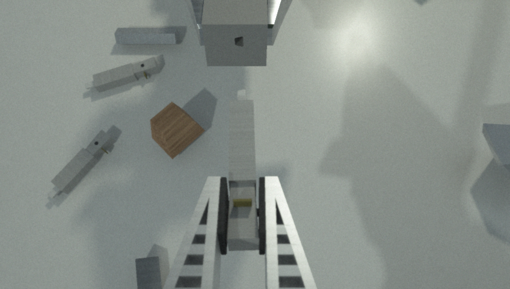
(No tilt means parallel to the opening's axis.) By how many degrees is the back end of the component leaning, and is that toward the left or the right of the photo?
2°, toward the right.
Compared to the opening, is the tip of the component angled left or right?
Left.
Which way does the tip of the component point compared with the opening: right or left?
Left
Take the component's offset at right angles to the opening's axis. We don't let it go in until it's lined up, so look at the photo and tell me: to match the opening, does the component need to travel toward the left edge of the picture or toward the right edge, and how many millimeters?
Toward the left edge, 1 mm
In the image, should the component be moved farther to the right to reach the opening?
No
